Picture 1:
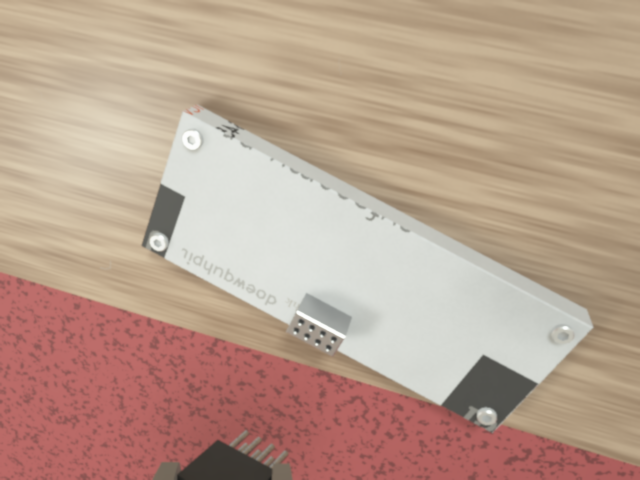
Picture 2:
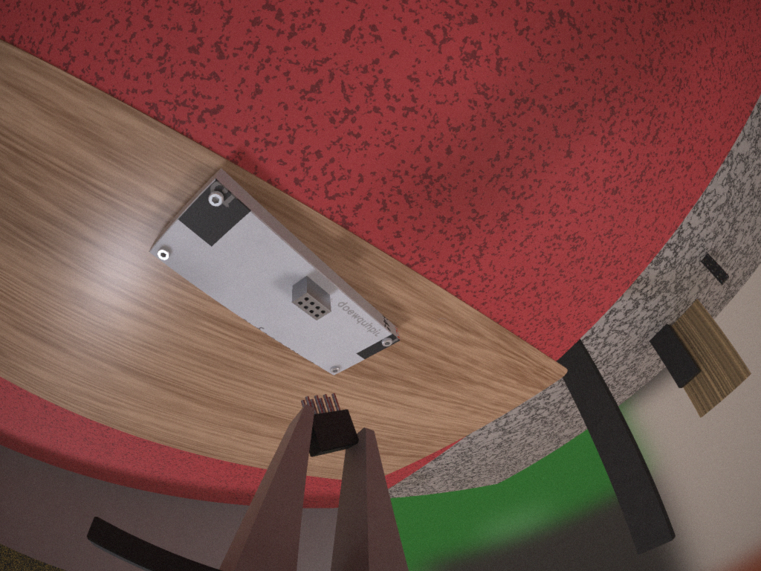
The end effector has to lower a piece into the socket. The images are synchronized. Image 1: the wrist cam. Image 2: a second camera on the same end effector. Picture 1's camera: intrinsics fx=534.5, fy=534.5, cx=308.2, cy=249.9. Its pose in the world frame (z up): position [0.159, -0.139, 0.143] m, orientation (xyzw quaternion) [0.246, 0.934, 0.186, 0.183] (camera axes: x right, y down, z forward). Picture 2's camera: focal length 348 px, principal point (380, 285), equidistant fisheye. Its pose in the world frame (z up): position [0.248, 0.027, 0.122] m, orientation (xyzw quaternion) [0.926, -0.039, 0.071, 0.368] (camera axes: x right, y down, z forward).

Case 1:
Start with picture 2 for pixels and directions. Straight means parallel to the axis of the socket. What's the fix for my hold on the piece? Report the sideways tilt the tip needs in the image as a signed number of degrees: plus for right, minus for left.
13.0°
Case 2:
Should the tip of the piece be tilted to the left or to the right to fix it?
The tip should be tilted to the right.
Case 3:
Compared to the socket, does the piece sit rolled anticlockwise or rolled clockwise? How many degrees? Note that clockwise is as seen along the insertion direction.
Anticlockwise, 22.6°
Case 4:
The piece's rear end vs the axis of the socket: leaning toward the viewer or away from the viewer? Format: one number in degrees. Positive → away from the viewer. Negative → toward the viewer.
13.1
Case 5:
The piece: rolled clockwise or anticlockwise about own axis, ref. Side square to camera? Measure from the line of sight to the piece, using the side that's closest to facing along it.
Clockwise
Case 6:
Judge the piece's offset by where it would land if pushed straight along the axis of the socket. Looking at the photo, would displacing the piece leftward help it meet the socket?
Yes
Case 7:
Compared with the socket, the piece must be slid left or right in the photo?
Left
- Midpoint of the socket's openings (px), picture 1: (314, 335)
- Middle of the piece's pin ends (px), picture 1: (265, 449)
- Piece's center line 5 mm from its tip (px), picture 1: (251, 463)
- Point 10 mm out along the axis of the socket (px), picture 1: (306, 356)
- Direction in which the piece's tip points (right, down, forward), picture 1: [0.53, -0.29, 0.80]
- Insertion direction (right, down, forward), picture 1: [0.25, -0.44, 0.86]
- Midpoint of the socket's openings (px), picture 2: (311, 307)
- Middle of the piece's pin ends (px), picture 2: (318, 397)
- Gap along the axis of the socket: 0.043 m
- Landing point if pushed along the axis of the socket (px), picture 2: (313, 307)
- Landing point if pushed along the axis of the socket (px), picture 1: (313, 336)
